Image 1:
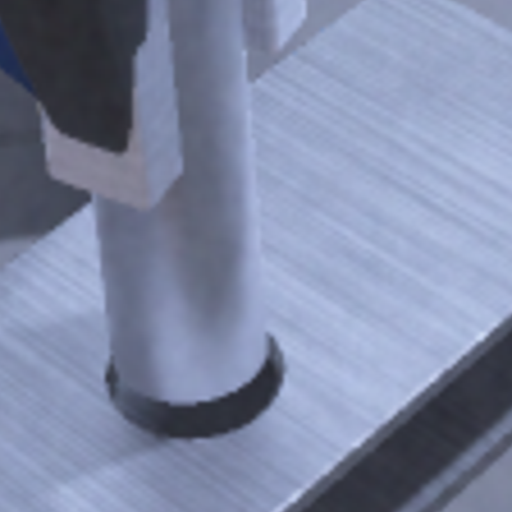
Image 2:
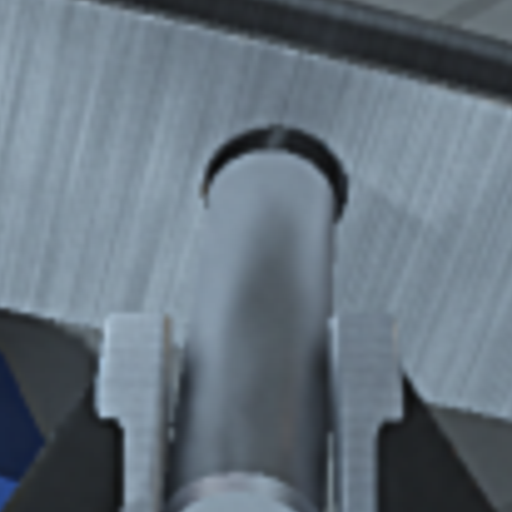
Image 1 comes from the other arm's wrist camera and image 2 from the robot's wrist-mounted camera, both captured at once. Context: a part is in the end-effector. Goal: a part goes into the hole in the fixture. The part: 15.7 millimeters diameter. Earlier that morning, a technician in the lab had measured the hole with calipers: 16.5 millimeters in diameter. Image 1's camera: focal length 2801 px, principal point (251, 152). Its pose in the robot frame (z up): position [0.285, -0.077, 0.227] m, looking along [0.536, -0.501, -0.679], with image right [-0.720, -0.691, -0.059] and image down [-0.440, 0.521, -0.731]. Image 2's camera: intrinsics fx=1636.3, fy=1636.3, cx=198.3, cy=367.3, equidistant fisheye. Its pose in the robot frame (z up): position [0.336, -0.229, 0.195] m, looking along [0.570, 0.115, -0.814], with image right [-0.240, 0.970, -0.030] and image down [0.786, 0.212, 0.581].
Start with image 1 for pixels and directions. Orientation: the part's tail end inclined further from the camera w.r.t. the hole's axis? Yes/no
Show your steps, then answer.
If it were straight, the part would be seen about 43° from end-on
It's seen about 47° from end-on
Its tail end leans 47 - 43 = 4° further from the camera, so its tip points nearer to the camera
Answer: yes
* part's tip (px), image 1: (190, 356)
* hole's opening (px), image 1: (195, 371)
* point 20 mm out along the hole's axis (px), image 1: (180, 227)
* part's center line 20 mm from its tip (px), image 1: (175, 202)
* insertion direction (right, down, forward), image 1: [0.06, 0.73, 0.68]
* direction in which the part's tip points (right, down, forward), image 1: [0.06, 0.77, 0.63]
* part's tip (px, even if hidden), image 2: (271, 201)
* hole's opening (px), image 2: (275, 190)
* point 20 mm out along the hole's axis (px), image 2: (276, 278)
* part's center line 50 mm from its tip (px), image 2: (247, 471)
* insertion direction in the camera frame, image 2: [0.03, -0.58, 0.81]
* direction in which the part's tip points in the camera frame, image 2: [0.08, -0.61, 0.79]
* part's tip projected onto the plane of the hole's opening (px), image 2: (271, 195)
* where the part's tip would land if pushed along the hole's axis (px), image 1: (191, 366)
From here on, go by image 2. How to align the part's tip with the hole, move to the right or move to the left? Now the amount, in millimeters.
right, 0.5 mm
